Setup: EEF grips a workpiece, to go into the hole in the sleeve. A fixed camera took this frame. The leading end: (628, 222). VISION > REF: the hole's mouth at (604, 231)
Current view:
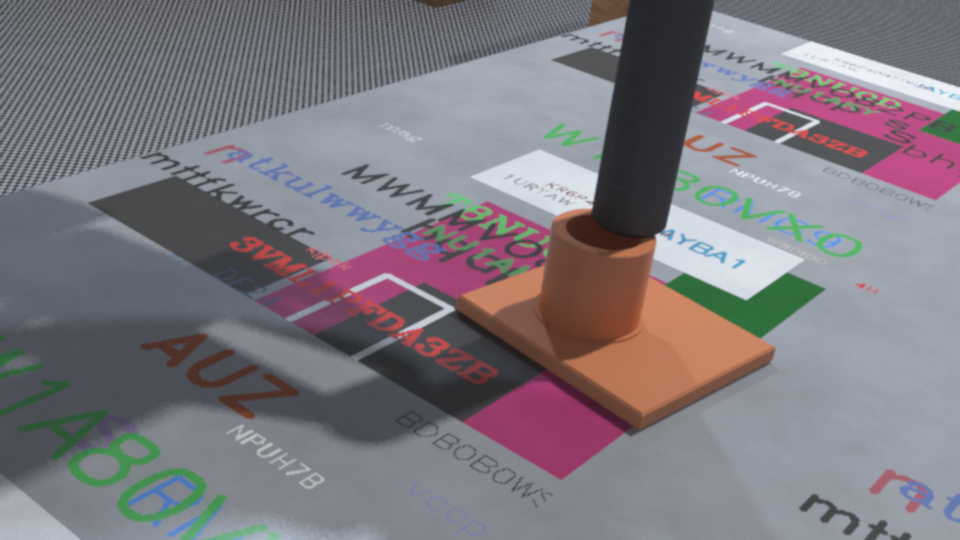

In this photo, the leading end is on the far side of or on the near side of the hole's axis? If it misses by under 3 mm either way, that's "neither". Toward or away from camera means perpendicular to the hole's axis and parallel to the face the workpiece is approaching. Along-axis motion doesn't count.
far side

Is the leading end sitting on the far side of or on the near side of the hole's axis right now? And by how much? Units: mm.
12.5 mm to the far side

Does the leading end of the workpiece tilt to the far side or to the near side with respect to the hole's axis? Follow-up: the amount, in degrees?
0.0 degrees

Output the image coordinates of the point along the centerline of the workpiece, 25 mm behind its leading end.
(638, 167)

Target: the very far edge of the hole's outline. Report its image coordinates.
(607, 215)

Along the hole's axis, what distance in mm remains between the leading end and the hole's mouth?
0.2 mm

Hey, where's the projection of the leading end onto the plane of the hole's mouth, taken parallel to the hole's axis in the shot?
(628, 222)

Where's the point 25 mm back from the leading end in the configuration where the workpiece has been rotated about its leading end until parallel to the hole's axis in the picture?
(638, 167)
